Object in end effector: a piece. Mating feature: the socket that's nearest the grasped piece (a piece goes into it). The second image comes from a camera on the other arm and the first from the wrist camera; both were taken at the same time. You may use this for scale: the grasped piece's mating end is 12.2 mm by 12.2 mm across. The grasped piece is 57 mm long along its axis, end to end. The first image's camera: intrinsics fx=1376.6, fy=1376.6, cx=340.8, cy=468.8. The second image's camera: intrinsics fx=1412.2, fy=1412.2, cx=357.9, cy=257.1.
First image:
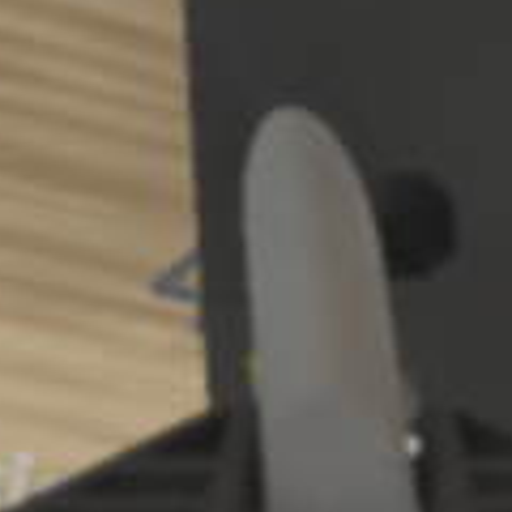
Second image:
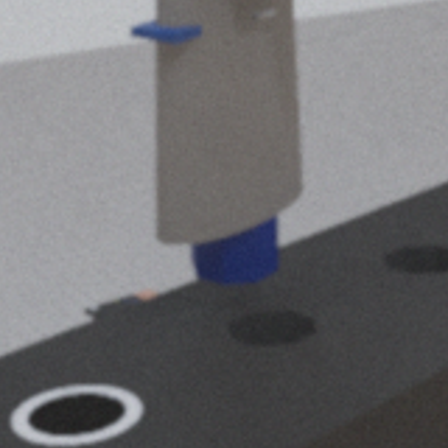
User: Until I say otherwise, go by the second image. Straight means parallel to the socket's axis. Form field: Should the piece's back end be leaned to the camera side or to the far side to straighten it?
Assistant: The back end should be leaned 1.6° to the far side.
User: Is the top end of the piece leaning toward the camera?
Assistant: Yes
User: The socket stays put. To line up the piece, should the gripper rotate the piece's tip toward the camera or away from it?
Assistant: Rotate the tip 1.6° toward the camera.
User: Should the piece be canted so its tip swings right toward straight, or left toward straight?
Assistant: Right
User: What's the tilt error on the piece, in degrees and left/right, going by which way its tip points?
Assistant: 1.6° left
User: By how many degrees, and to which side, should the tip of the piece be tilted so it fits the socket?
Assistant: 1.6° to the right
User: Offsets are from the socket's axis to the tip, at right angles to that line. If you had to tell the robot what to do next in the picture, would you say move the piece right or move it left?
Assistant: I'd say move it right.
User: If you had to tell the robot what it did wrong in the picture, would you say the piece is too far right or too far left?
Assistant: I'd say it's too far left.
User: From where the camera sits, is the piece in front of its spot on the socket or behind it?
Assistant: behind
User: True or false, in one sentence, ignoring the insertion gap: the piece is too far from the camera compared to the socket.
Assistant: True, it is too far from the camera.
